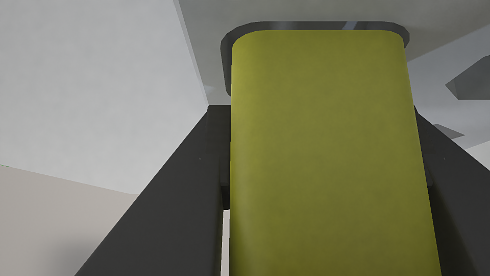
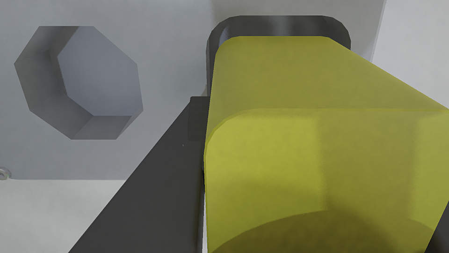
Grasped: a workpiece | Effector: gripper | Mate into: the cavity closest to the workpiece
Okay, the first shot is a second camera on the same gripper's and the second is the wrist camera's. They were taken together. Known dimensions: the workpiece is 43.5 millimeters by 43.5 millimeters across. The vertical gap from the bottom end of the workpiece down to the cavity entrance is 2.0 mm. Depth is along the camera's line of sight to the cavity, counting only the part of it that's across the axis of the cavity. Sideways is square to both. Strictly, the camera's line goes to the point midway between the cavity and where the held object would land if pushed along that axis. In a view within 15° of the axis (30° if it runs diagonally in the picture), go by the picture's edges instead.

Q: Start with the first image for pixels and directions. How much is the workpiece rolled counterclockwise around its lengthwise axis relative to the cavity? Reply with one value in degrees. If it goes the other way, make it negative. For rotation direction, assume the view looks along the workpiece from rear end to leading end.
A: 0.0
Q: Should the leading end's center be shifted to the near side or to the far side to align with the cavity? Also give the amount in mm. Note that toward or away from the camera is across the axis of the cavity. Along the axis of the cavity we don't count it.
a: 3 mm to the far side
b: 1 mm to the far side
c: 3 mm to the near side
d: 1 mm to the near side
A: a
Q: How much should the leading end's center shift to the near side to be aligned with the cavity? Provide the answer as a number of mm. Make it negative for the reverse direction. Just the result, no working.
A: -3
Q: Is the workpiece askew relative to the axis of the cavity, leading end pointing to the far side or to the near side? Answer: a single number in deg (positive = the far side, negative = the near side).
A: 0.3
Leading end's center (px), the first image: (306, 73)
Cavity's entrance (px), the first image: (303, 72)
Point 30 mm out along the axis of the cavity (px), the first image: (309, 167)
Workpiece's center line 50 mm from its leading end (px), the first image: (317, 251)
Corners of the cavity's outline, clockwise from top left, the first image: (216, 21), (429, 21), (356, 103), (227, 103)
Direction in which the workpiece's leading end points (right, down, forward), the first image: [0.00, -0.96, 0.28]
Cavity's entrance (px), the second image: (275, 88)
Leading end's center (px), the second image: (274, 97)
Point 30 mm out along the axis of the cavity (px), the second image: (292, 125)
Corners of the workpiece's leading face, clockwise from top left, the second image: (214, 35), (346, 35), (325, 148), (215, 148)
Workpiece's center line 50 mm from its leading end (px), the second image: (311, 187)
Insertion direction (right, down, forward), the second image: [0.00, -0.46, 0.89]
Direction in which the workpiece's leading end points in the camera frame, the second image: [0.00, -0.46, 0.89]
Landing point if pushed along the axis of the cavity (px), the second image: (274, 95)
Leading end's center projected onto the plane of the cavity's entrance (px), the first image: (305, 67)
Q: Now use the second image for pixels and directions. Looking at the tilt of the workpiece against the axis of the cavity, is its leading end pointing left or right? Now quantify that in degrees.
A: Right, 0.2°
